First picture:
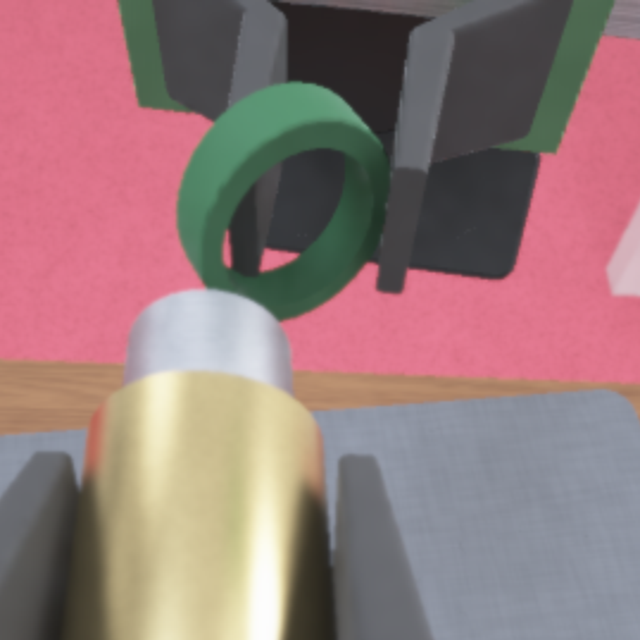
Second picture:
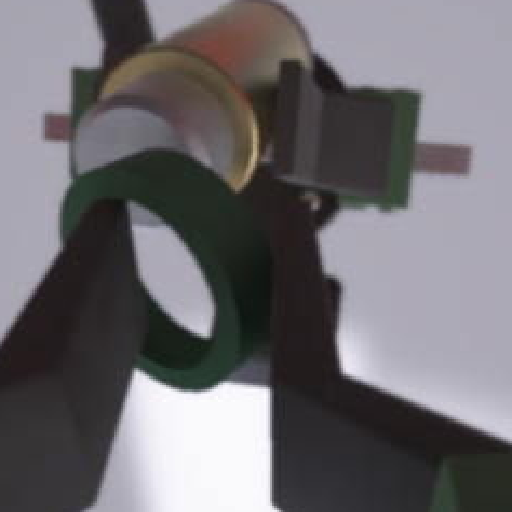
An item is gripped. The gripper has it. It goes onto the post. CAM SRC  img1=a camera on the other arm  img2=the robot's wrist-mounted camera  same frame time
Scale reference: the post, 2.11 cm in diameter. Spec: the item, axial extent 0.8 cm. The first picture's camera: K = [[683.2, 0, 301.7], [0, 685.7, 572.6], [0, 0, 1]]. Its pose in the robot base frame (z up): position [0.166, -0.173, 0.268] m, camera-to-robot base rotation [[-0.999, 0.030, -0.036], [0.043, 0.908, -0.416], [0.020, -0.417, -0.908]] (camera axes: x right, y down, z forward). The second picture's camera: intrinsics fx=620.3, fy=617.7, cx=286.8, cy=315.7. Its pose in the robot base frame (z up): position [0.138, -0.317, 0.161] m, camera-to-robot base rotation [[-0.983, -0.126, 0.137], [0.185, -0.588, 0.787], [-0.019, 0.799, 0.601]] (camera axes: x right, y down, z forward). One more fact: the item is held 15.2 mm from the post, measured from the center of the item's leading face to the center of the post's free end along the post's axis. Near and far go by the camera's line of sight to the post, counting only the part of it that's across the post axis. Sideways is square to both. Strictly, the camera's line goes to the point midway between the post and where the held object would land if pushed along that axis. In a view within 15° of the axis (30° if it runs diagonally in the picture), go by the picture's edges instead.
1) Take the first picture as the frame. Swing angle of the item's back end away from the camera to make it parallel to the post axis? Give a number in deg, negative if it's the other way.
0.7
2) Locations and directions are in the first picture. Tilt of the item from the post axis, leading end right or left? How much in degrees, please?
Right, 24.7 degrees
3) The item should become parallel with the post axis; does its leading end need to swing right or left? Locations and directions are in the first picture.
Left
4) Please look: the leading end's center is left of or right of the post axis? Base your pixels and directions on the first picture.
Right
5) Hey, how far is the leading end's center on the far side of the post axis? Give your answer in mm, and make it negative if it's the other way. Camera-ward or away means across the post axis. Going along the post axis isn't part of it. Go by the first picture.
-5.5
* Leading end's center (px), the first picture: [300, 234]
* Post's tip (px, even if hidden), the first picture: [210, 348]
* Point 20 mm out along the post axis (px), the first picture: [213, 246]
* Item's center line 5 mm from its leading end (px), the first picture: [283, 212]
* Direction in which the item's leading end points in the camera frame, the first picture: [0.46, 0.80, -0.38]
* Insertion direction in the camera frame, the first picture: [0.04, 0.89, -0.46]
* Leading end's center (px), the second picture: [188, 261]
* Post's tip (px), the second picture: [137, 170]
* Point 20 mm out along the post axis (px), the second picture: [73, 230]
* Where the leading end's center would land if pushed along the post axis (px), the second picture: [221, 212]
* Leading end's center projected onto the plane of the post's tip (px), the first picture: [305, 315]
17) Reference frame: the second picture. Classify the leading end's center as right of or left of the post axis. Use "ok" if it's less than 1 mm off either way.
Right
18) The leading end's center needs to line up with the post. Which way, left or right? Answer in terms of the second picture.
Left
